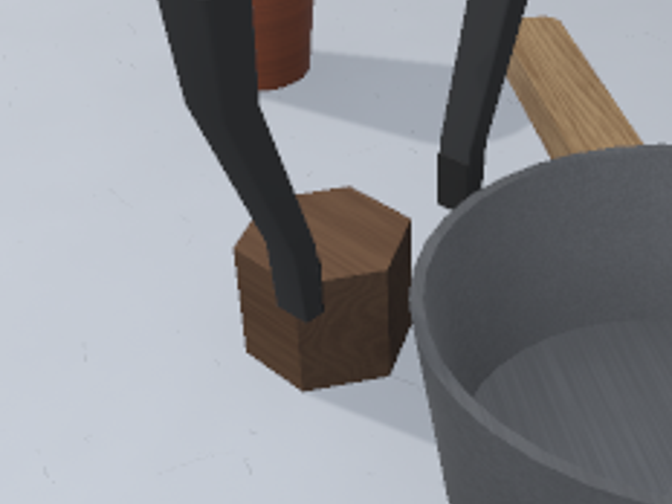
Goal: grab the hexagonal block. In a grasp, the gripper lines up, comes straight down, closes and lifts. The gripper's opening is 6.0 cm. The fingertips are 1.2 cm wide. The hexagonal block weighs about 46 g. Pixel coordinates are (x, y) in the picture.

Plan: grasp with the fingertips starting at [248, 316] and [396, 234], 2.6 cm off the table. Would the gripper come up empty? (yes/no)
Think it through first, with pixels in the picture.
Way in: clear.
The fingers overlap it by 1.4 cm from their tips.
Width at the pads: 4.6 cm
Once gripped, the pads press on it head-on.
Weight: about 46 g
Center of mass: [326, 287], 0.1 cm horizontally from the middle of where it's gripped
The pads can hold that.
Answer: no
